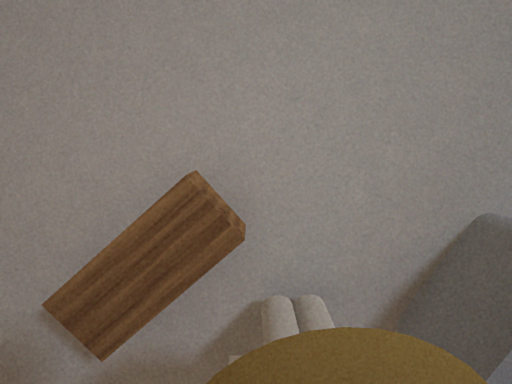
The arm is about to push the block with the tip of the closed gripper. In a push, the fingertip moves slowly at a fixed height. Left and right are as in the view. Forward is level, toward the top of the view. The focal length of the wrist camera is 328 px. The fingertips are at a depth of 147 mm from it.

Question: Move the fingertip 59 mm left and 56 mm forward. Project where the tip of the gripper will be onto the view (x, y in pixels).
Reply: (154, 182)

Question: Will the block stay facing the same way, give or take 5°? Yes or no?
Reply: No

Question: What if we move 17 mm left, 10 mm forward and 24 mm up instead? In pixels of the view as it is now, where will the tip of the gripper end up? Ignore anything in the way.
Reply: (256, 312)

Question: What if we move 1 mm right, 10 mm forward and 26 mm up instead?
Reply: (304, 316)
